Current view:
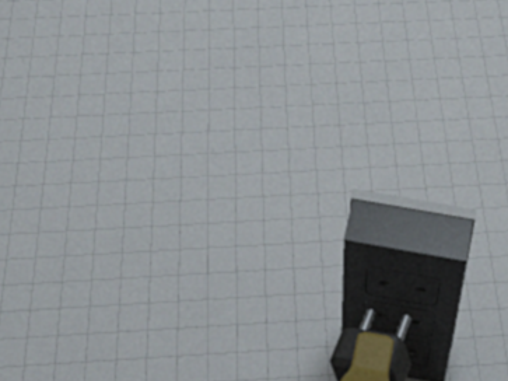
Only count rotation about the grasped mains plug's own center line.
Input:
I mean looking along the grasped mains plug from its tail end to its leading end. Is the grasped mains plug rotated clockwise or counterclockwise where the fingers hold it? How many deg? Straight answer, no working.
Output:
16 degrees counterclockwise
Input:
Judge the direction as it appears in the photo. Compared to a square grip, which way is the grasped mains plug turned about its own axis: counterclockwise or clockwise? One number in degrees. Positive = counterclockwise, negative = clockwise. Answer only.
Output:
16
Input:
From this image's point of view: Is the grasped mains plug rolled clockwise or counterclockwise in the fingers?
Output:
counterclockwise
